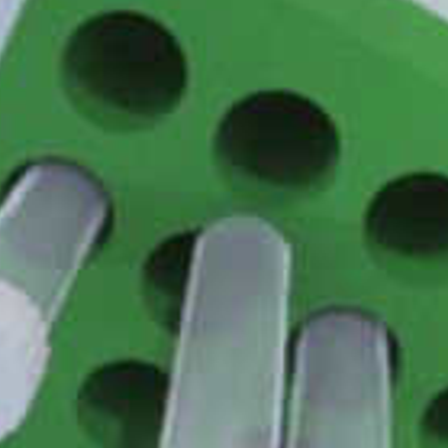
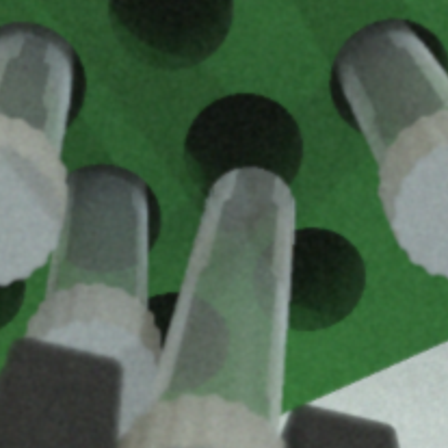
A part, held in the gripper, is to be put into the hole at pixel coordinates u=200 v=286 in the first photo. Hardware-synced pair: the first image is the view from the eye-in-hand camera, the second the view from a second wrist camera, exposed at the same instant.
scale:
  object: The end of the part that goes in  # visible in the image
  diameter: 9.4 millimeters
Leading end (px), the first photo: [242, 252]
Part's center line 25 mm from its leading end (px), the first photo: [225, 403]
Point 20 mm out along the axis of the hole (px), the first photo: [175, 377]
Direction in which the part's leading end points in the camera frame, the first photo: [0.08, -0.68, 0.72]
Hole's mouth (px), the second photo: [243, 151]
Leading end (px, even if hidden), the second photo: [250, 208]
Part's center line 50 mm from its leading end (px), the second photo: [212, 421]
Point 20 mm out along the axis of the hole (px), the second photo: [258, 223]
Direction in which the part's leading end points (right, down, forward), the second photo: [0.09, -0.39, 0.92]
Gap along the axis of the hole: 0.7 mm
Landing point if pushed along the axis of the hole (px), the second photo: [250, 205]
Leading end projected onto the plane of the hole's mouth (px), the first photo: [243, 249]
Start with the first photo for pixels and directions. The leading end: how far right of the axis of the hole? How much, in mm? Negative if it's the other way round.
3.3
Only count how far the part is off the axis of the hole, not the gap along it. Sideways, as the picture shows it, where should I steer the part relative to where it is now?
Further left
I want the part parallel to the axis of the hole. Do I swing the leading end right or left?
Right
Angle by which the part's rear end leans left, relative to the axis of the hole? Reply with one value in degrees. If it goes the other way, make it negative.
-3
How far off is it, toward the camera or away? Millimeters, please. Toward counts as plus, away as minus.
+5.1 mm
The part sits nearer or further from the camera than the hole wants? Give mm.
Nearer, 5.1 mm.
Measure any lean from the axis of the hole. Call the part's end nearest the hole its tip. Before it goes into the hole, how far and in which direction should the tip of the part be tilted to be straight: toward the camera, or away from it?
8° away from the camera
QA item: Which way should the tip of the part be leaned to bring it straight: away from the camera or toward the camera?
The tip should be leaned 8° away from the camera.
